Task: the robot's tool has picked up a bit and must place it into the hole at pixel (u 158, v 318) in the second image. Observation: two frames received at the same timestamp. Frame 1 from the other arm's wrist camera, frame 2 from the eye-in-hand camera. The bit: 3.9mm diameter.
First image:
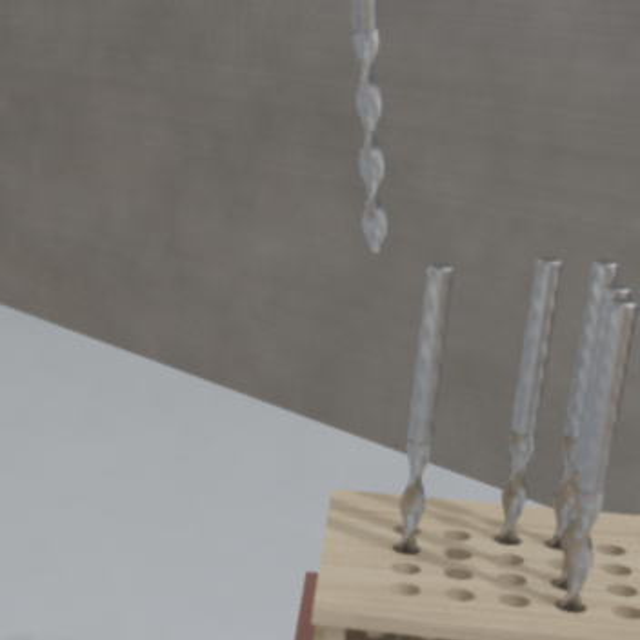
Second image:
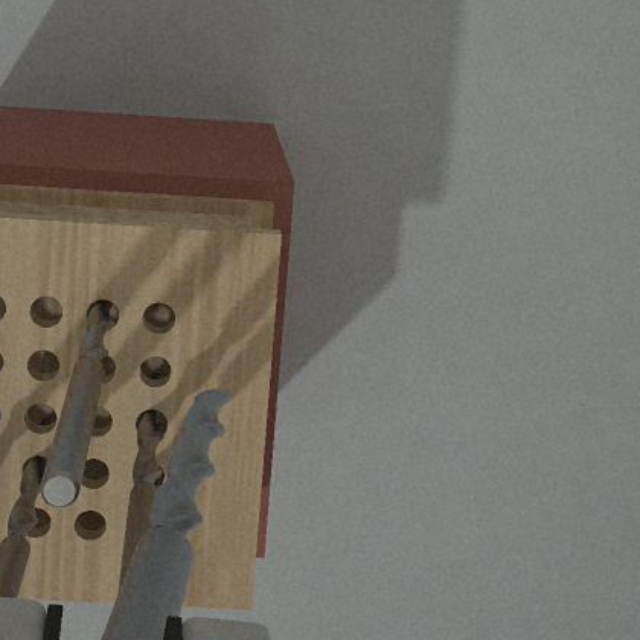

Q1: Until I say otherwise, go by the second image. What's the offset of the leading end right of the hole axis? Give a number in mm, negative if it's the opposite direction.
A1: 6.8
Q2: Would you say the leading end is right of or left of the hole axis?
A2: right
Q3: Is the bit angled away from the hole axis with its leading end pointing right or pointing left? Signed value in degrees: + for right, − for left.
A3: 6.5
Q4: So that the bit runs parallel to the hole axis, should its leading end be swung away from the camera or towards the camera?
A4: towards
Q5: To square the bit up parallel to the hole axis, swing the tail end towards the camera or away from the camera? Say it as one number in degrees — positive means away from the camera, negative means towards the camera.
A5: 8.2
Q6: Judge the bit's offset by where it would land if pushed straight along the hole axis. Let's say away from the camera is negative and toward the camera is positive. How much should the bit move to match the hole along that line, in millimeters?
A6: -9.8 mm
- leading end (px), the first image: (375, 248)
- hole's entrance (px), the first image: (407, 530)
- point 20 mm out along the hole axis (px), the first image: (420, 419)
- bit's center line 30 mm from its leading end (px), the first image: (367, 61)
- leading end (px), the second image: (213, 398)
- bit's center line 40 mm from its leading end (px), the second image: (152, 592)
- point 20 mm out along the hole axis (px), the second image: (152, 377)
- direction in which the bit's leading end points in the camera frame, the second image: [0.08, 0.02, 1.00]
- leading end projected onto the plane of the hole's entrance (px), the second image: (209, 253)
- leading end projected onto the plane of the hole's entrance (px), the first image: (348, 510)
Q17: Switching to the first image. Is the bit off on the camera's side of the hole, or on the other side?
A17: the other side
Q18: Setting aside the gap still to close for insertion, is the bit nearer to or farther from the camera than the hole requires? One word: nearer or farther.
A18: farther
